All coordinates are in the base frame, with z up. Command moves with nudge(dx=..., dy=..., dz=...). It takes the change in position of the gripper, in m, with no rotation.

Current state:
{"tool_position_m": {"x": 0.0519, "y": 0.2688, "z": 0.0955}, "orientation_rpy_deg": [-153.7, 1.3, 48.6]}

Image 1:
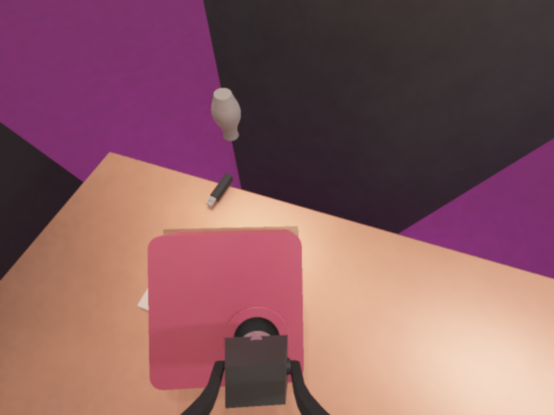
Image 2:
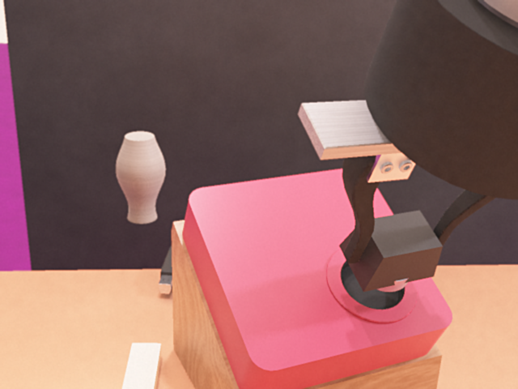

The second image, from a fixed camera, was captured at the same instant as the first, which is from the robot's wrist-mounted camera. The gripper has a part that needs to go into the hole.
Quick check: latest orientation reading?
[-153.7, 1.3, 48.6]
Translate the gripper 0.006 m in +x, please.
nudge(dx=0.0060, dy=0.0000, dz=0.0000)
